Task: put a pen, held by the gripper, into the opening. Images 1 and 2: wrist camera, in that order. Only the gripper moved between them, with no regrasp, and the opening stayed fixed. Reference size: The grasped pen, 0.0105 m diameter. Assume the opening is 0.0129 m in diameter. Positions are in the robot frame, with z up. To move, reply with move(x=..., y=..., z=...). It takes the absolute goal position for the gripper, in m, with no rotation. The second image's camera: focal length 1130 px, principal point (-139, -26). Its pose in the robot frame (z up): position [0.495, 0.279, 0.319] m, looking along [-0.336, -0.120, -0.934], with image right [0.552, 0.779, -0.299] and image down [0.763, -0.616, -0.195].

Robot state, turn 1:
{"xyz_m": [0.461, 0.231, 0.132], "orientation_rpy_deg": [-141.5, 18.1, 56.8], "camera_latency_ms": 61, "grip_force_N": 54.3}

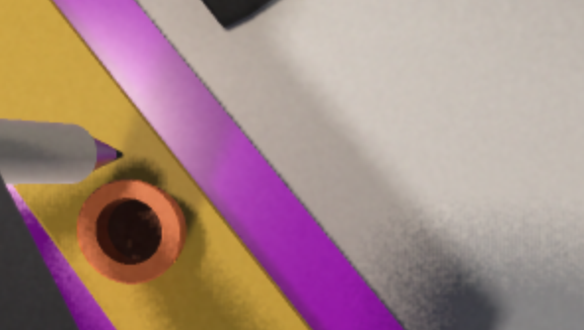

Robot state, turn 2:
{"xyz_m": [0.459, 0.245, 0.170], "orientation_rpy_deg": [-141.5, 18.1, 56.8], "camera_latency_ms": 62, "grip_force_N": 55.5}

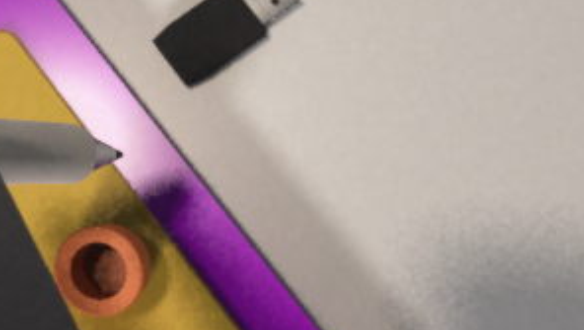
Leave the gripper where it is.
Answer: move(x=0.459, y=0.245, z=0.170)
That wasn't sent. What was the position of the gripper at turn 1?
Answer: [0.461, 0.231, 0.132]
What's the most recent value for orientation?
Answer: [-141.5, 18.1, 56.8]
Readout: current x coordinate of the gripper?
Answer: 0.459 m
